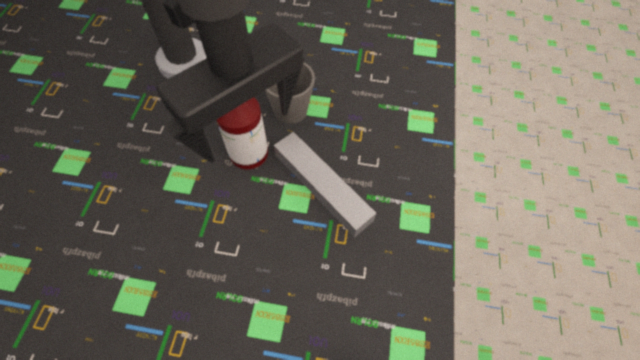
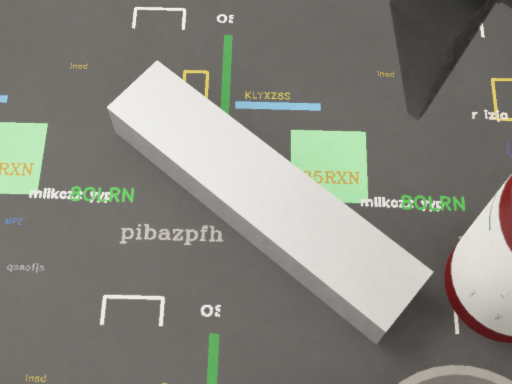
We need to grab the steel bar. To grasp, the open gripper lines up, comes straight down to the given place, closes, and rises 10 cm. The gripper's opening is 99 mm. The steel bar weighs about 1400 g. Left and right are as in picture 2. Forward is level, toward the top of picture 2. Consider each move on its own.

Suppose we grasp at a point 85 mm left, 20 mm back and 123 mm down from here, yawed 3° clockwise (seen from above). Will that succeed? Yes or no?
Yes

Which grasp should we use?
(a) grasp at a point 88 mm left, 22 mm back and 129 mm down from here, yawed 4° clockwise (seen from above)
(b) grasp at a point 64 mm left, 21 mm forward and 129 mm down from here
(a)

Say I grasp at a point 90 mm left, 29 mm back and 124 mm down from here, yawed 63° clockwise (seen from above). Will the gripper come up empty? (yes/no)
yes

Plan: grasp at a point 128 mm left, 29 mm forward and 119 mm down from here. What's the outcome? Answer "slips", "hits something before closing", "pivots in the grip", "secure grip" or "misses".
pivots in the grip

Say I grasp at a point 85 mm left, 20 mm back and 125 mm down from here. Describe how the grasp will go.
It's held firmly, and lifts cleanly.

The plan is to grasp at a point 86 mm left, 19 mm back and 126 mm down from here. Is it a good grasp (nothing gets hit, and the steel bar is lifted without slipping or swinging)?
Yes.
